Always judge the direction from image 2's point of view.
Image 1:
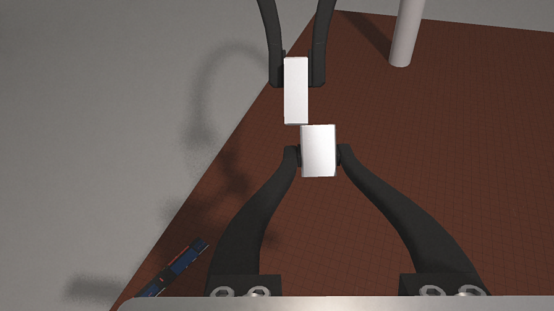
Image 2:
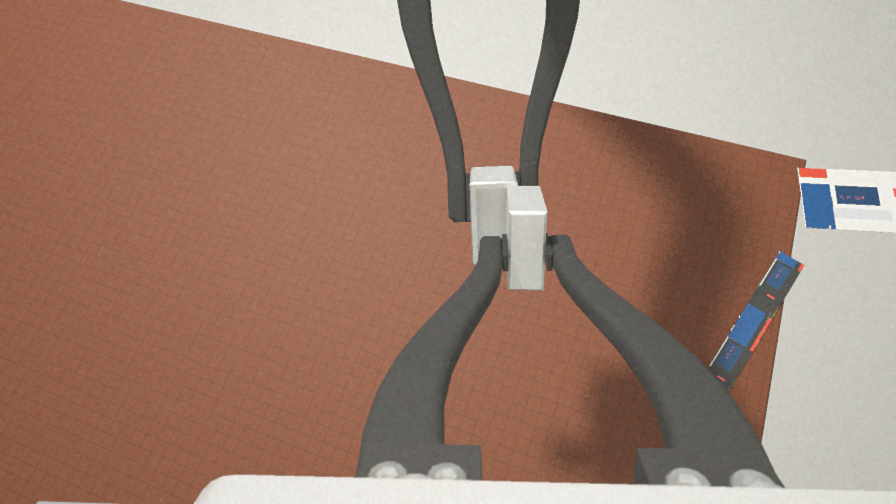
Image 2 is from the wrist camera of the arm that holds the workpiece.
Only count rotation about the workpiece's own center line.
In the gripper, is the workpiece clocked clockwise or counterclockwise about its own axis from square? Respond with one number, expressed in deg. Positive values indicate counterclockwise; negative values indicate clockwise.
-2
